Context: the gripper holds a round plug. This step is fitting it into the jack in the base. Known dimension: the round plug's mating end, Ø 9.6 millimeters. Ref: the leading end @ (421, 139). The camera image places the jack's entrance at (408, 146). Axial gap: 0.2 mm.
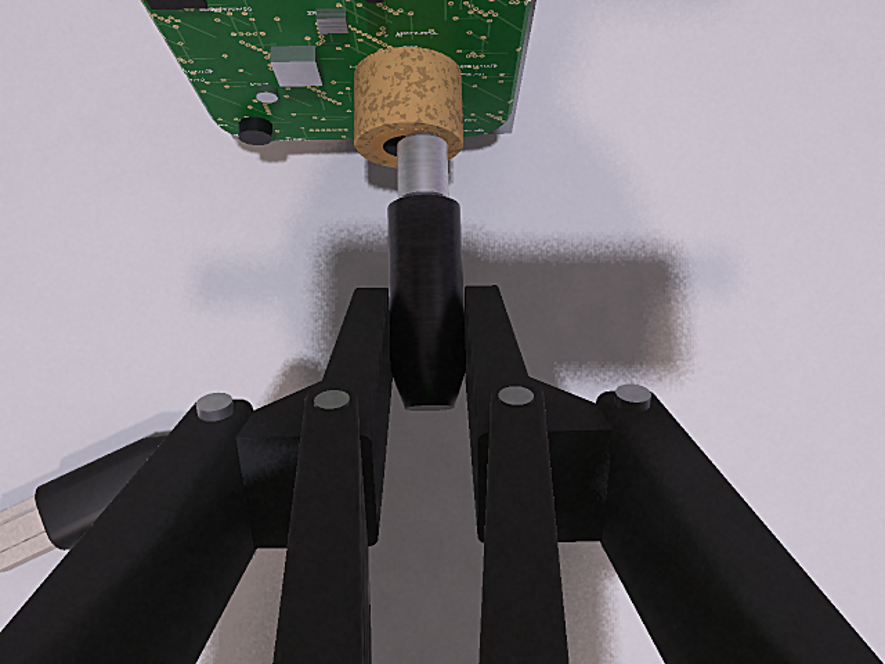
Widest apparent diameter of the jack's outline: 52 px
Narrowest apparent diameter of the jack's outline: 23 px
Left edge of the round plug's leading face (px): (404, 139)
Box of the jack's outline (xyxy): [382, 135, 434, 157]
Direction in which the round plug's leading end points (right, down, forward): [-0.03, -0.98, 0.21]
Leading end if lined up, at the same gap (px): (408, 147)
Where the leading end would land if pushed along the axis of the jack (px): (421, 138)
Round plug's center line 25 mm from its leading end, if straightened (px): (423, 264)

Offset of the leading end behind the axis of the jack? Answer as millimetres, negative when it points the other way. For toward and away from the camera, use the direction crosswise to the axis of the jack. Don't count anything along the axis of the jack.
-4

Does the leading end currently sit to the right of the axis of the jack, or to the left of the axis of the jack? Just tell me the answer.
Right

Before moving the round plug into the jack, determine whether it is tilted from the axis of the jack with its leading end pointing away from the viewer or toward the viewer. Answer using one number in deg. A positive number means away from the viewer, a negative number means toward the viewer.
0
